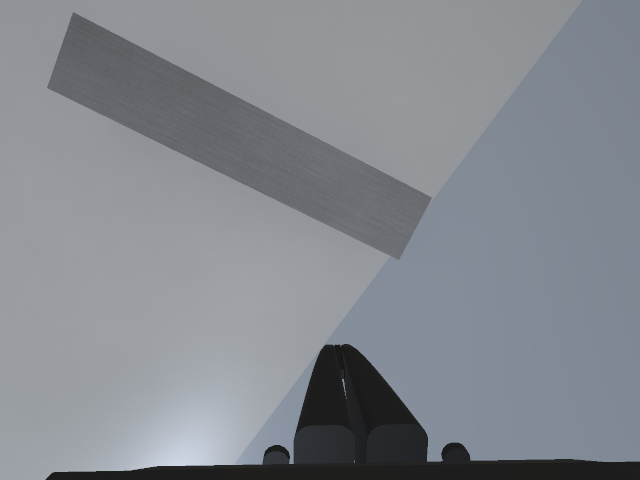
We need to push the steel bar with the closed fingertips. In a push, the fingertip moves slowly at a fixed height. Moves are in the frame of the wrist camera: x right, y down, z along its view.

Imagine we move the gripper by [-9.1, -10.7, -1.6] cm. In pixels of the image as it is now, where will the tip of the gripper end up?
[92, 74]

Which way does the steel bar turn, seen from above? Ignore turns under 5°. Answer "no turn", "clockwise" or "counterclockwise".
clockwise
